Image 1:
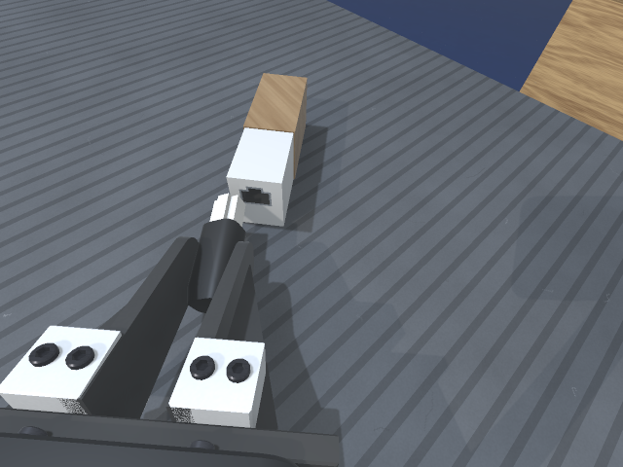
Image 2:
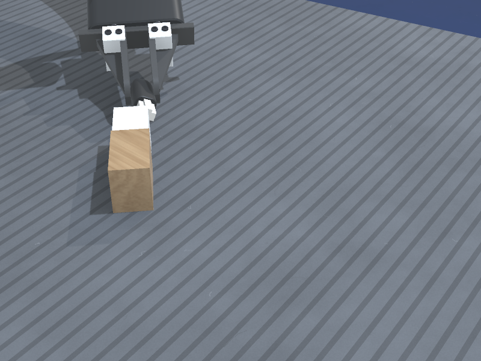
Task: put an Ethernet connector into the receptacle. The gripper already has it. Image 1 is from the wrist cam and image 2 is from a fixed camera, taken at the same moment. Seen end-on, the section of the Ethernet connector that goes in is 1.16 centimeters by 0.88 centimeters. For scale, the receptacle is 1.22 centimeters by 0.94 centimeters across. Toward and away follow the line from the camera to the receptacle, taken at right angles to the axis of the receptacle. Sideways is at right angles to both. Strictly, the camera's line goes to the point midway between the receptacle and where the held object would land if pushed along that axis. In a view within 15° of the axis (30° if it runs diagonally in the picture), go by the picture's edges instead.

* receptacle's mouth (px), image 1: (255, 197)
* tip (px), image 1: (230, 202)
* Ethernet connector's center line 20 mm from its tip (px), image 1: (222, 239)
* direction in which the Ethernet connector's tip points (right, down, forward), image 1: [0.00, -0.82, 0.58]
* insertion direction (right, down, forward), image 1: [0.10, -0.81, 0.58]
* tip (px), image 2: (147, 115)
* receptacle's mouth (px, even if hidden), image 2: (132, 120)
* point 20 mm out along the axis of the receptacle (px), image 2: (132, 107)
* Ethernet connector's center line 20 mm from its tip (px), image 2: (144, 103)
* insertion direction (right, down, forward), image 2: [0.10, 0.54, -0.84]
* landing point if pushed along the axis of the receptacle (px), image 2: (147, 118)
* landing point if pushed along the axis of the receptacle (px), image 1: (233, 194)

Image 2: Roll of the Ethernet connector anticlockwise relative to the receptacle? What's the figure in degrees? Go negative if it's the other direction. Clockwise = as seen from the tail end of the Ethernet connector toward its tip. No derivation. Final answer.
+22

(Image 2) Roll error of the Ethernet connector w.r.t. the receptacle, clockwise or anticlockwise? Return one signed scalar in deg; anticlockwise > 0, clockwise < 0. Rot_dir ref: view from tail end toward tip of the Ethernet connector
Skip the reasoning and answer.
+22

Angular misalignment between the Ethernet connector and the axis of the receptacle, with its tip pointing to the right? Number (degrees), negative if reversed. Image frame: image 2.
+6

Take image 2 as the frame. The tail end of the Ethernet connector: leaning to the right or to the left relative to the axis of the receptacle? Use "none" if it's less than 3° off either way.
left

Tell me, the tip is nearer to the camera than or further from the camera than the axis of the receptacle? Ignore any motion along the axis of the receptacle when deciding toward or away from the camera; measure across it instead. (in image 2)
nearer

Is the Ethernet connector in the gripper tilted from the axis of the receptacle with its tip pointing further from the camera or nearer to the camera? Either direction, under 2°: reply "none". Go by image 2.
none
